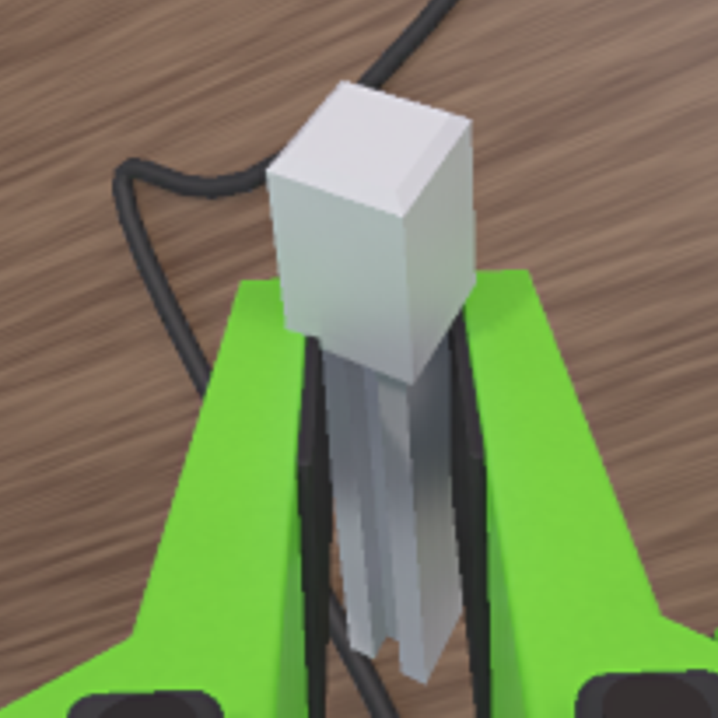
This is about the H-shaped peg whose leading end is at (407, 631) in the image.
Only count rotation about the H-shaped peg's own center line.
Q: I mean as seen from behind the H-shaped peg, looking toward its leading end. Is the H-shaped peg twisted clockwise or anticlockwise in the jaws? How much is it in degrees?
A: clockwise, 29°

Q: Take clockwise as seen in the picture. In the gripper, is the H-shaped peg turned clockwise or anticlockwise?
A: clockwise

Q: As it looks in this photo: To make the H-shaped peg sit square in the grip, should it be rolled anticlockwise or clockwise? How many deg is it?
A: anticlockwise, 29°

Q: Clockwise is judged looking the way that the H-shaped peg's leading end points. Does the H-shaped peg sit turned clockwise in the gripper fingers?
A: yes
